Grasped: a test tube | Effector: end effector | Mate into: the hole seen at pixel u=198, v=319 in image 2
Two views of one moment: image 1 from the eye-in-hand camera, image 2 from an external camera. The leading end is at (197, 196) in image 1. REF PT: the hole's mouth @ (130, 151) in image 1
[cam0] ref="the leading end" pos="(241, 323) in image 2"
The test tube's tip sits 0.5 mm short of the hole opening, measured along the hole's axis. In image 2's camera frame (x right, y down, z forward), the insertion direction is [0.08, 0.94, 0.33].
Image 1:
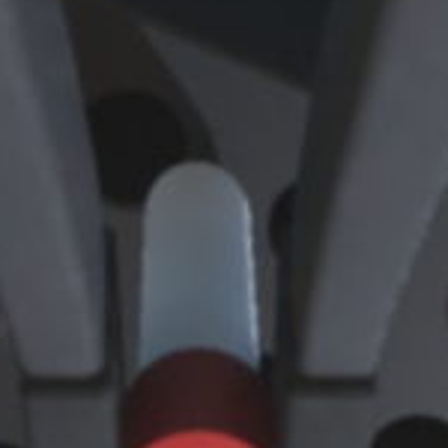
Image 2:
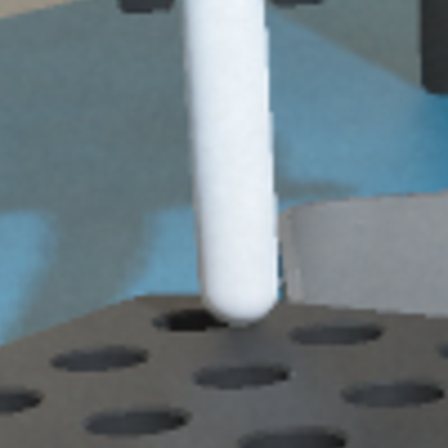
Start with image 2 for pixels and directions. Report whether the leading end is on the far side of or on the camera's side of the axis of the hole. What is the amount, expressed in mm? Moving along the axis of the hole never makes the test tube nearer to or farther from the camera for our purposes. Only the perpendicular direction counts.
5.7 mm to the camera's side
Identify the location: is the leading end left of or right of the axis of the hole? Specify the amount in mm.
5.4 mm right
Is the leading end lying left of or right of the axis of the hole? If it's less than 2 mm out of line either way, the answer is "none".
right
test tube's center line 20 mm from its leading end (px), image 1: (198, 281)
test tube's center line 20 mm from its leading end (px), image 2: (231, 165)
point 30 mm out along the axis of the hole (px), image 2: (183, 85)
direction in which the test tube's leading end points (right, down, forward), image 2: [0.08, 0.94, 0.33]
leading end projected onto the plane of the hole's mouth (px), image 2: (241, 327)
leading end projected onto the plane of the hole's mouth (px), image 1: (197, 194)
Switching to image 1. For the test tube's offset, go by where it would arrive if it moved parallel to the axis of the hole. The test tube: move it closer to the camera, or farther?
Closer
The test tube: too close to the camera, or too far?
Too far
